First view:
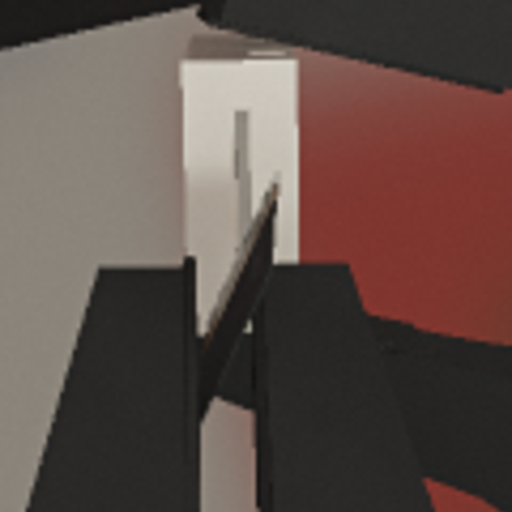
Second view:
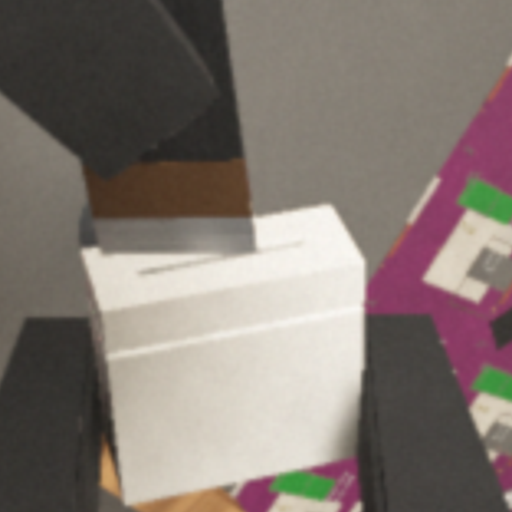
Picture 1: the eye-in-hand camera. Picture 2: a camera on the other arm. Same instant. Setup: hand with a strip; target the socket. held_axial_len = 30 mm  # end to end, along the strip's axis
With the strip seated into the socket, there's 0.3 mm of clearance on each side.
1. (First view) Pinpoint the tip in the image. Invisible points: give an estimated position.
(243, 246)
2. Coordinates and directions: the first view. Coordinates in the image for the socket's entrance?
(242, 199)
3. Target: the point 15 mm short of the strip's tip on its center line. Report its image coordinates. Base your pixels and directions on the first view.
(237, 298)
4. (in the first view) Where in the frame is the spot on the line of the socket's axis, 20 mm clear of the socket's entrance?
(239, 243)
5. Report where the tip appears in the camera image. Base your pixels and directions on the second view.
(178, 253)
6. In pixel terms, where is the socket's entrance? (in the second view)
(221, 255)
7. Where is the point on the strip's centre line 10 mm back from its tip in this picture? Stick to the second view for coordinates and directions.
(162, 161)
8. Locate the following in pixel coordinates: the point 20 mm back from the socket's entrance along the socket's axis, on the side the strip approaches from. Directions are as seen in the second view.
(211, 66)
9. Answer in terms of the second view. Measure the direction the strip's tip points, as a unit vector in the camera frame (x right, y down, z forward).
[0.13, 0.79, 0.60]
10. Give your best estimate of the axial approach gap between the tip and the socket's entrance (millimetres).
1.2
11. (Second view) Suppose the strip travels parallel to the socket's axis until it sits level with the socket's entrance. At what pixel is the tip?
(179, 264)
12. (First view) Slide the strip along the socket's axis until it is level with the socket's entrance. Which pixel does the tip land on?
(243, 243)
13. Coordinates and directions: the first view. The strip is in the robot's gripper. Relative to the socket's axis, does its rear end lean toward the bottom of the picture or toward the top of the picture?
Down
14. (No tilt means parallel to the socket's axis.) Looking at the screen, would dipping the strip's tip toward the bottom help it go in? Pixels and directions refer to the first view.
Yes
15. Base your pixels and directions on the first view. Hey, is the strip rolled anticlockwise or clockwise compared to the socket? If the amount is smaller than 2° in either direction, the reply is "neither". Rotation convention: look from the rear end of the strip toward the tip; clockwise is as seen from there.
Clockwise
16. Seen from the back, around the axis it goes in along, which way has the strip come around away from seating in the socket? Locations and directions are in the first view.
Clockwise
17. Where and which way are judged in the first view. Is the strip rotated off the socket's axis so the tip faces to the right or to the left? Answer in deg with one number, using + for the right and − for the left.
+2
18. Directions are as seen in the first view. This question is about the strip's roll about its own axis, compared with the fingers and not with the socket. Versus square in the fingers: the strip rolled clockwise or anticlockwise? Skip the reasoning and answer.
Clockwise
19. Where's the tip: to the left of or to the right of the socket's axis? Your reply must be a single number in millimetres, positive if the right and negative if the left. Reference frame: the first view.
+0.2
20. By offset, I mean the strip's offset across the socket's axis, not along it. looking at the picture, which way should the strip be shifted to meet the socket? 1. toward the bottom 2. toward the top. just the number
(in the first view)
2
